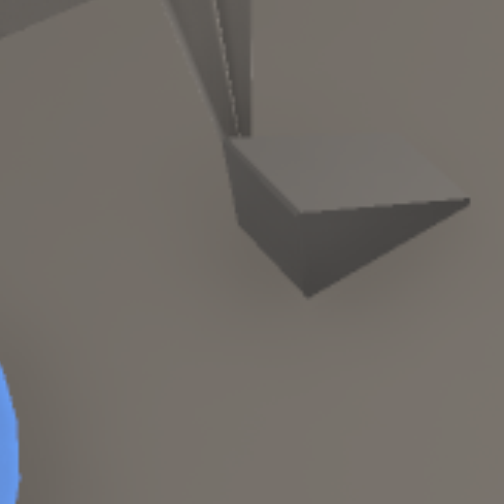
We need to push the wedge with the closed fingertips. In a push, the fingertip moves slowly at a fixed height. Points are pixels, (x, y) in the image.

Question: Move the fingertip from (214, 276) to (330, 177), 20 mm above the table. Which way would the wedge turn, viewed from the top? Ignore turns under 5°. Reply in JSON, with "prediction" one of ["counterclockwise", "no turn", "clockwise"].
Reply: {"prediction": "no turn"}
